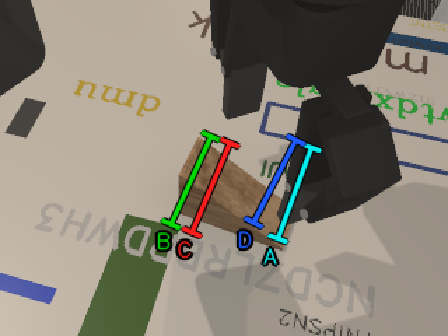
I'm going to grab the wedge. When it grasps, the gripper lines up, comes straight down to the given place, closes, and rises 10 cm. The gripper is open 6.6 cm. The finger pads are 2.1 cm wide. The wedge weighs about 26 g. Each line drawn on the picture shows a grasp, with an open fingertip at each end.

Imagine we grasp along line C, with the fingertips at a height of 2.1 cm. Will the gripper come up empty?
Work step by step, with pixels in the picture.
Open fingertips: (191, 232) and (230, 142)
Way in: clear.
The fingers overlap it by 2.0 cm from their tips.
Width at the pads: 2.8 cm
Once gripped, the pads press on it head-on.
Weight: about 26 g
Center of mass: (224, 195), 0.9 cm horizontally from the middle of where it's gripped
The pads can hold that.
Answer: No.
